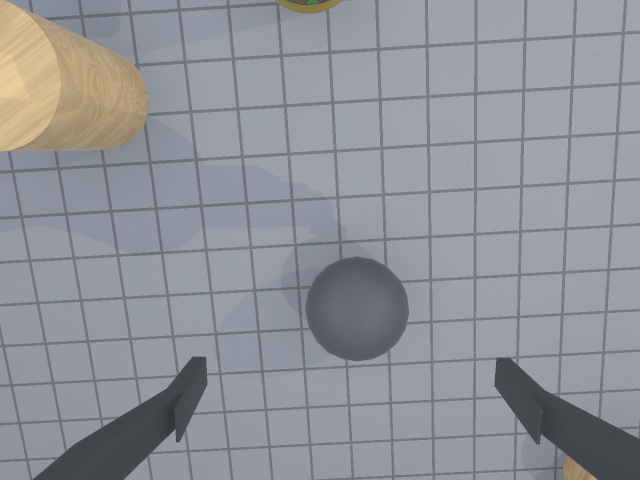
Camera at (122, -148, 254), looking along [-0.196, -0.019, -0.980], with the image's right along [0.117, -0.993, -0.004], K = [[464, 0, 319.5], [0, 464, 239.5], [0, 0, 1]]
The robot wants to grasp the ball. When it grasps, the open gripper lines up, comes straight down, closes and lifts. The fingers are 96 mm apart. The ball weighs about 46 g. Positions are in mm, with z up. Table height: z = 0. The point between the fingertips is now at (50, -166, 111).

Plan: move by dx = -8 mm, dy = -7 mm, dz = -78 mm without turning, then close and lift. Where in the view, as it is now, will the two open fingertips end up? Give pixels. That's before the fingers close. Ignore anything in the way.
(258, 313) and (449, 314)

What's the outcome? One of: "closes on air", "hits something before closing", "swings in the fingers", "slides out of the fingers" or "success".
success
